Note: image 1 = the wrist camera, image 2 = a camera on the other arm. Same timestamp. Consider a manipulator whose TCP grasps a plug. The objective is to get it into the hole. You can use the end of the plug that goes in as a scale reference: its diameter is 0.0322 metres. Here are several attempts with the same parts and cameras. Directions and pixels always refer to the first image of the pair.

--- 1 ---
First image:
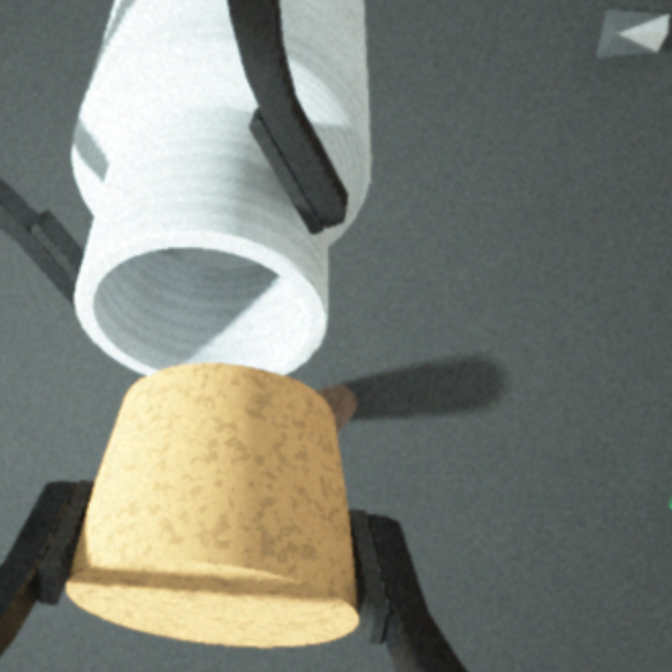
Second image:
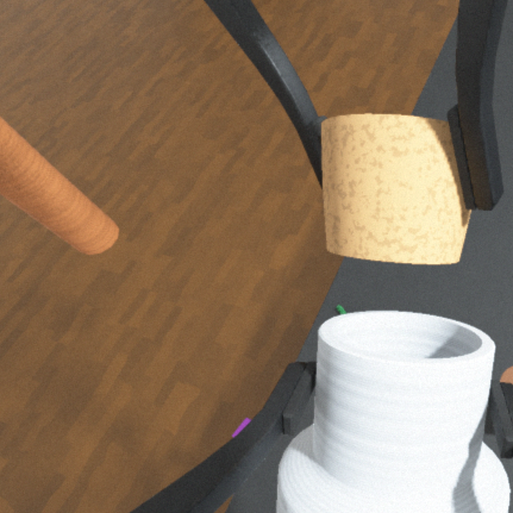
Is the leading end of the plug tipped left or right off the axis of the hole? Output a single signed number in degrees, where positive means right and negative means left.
0.0

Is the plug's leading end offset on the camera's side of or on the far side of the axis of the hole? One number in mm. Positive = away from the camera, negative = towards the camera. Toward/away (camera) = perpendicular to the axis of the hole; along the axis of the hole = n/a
0.0

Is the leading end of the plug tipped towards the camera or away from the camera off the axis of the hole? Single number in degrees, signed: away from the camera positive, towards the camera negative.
0.0

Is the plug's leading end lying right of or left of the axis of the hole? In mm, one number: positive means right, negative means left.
5.7

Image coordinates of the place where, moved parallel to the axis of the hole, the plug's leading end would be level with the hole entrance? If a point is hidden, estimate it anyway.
(236, 326)

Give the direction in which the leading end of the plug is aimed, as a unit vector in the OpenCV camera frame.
[0.11, -0.82, 0.56]

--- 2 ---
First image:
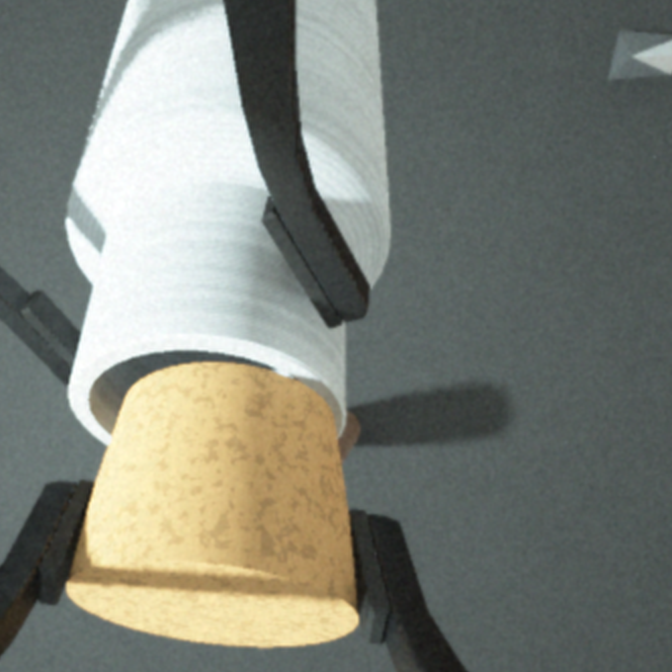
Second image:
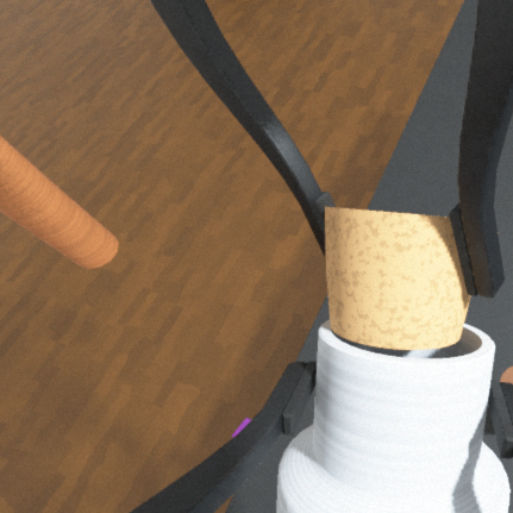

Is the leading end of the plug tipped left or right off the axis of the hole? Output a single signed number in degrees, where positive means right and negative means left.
0.0

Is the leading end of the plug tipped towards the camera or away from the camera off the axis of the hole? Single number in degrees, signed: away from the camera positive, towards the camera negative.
0.0

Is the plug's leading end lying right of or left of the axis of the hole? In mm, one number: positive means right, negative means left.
3.2

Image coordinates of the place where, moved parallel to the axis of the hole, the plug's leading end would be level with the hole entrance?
(227, 420)

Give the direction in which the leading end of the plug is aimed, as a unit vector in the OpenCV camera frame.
[0.11, -0.82, 0.56]
